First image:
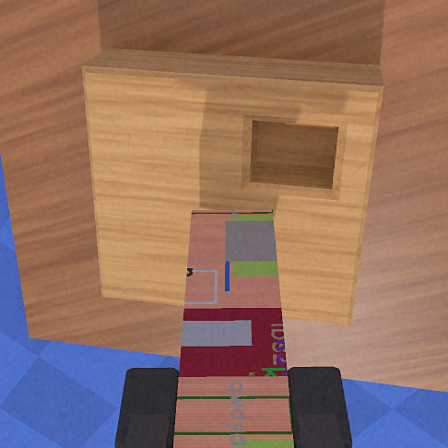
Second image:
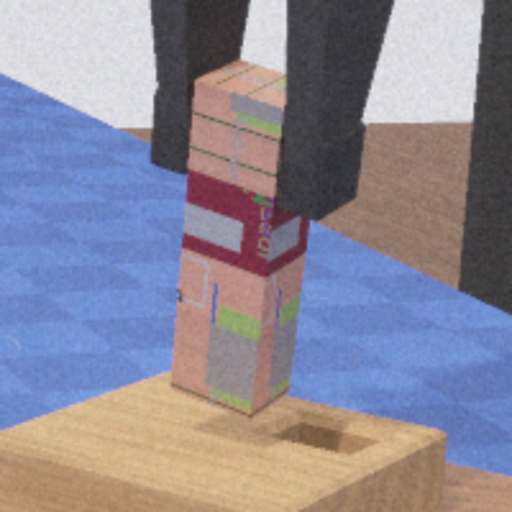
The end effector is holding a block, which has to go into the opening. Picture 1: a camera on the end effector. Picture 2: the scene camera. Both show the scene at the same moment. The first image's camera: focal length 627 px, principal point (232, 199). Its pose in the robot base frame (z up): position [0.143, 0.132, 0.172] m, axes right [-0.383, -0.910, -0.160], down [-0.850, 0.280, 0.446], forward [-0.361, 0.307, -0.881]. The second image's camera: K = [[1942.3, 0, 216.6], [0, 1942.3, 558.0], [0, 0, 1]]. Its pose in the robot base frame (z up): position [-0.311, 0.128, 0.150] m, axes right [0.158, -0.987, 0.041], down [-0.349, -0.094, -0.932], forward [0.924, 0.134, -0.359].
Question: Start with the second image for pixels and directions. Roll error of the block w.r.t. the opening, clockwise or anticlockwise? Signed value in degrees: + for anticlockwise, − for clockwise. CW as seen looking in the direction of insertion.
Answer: 1
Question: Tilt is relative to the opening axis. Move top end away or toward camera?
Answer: away
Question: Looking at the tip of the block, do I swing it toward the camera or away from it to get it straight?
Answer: Toward
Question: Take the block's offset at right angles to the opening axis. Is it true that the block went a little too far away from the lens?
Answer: No
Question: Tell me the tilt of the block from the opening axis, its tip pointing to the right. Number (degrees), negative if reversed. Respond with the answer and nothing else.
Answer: -3
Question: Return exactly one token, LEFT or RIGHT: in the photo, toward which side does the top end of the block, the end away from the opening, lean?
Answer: RIGHT
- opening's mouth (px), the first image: (292, 158)
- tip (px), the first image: (232, 234)
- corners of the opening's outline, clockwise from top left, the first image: (251, 122), (338, 129), (331, 192), (248, 185)
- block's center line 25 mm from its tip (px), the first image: (232, 307)
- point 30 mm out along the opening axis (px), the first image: (281, 214)
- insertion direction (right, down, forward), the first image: [0.16, -0.45, 0.88]
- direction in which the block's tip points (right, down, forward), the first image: [0.00, -0.60, 0.80]
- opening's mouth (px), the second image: (323, 432)
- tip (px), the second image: (229, 391)
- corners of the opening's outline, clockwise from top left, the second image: (259, 431), (301, 413), (385, 432), (346, 451)
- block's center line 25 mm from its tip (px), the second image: (240, 284)
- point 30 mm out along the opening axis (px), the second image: (331, 295)
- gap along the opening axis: 0.0105 m
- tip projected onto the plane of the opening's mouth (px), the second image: (227, 438)
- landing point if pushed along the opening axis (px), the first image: (238, 214)
